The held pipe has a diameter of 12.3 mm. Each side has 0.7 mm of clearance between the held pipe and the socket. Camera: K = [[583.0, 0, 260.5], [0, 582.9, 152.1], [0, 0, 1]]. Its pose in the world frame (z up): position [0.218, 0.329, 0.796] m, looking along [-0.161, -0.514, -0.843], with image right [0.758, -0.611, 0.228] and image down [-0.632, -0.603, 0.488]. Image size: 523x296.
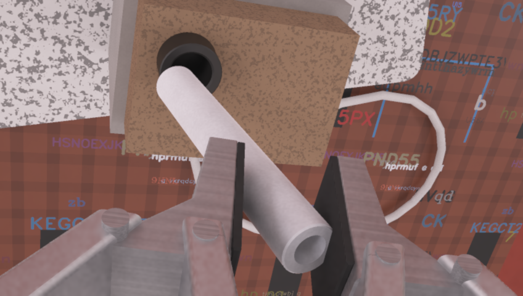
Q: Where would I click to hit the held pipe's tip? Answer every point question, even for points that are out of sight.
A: (176, 85)
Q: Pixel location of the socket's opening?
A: (191, 74)
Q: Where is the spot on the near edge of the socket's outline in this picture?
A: (185, 54)
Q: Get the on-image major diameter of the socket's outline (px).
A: 43
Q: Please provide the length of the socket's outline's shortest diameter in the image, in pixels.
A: 40
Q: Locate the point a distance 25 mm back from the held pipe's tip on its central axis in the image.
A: (205, 121)
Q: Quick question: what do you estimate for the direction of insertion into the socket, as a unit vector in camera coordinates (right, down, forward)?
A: [-0.23, -0.49, 0.84]
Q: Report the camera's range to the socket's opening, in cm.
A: 18.8 cm
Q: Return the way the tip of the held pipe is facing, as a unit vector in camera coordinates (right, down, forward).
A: [-0.43, -0.49, 0.76]
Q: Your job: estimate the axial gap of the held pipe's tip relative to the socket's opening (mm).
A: 7.9
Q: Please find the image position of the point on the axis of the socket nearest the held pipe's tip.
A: (194, 83)
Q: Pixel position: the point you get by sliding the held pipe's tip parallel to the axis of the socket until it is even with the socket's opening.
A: (173, 75)
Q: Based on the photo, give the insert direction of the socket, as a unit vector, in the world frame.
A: [0.00, 0.00, -1.00]
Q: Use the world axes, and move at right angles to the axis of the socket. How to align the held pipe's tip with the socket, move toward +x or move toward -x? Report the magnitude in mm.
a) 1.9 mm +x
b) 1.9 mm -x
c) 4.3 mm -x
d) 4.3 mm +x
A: d
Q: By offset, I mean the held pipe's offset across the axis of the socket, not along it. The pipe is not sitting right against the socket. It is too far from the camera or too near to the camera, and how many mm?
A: Too near to the camera, by 1.3 mm.
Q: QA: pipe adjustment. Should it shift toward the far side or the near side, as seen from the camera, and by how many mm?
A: Far side, 1.3 mm
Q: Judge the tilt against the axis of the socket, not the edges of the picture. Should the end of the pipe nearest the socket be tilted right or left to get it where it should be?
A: right
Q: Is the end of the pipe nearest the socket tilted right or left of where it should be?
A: left
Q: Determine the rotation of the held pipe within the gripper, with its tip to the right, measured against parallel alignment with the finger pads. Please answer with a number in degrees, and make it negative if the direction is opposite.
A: -24.3
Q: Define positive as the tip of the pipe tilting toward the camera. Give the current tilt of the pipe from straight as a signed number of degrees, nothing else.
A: 5.0
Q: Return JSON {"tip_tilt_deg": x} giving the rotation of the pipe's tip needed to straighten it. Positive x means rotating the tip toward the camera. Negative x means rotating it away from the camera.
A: {"tip_tilt_deg": -5.0}
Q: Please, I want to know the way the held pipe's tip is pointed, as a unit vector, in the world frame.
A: [-0.14, 0.17, -0.98]
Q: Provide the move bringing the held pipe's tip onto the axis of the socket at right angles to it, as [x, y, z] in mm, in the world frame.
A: [4.3, -3.6, 0.0]
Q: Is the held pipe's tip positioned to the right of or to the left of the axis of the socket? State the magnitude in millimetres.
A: 5.5 mm left
